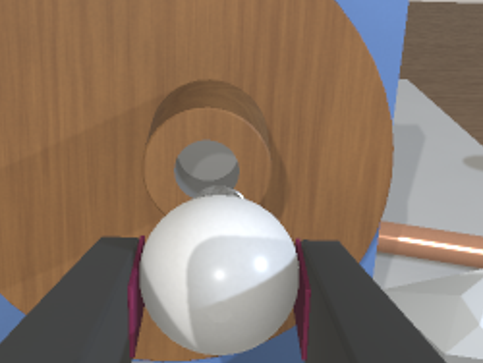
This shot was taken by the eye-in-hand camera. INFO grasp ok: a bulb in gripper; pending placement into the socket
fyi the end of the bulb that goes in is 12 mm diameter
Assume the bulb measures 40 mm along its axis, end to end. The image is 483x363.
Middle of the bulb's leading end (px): (218, 213)
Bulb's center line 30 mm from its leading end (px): (219, 282)
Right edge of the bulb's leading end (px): (249, 214)
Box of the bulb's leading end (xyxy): [188, 185, 248, 241]
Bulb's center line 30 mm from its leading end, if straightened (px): (217, 288)
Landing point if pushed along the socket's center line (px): (219, 182)

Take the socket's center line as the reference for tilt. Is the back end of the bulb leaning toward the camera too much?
Yes

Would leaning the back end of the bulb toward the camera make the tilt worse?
Yes

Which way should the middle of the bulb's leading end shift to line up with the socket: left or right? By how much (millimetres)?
Left, 2.7 mm

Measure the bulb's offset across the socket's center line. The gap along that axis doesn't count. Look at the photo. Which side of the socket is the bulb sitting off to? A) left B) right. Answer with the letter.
B

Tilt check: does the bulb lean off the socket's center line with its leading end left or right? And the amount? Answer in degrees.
Left, 1 deg

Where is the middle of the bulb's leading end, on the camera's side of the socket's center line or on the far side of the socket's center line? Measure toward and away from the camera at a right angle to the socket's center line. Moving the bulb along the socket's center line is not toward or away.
Far side

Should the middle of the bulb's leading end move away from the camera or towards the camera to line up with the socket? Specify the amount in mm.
Towards, 2.3 mm
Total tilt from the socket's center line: 2 deg
